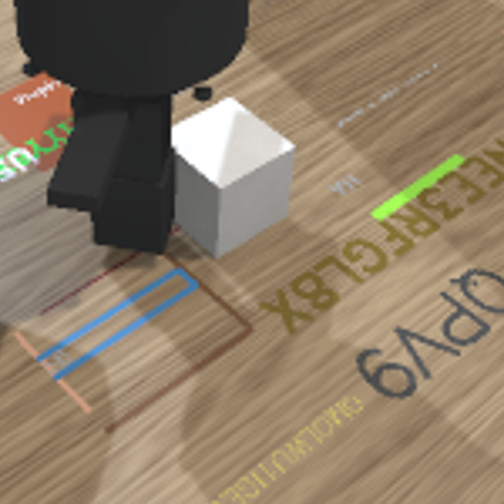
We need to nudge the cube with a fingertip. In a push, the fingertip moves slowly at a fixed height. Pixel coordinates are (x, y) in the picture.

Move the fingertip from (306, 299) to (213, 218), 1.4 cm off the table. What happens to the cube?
It slides, and turns clockwise by about 35° (seen from above).
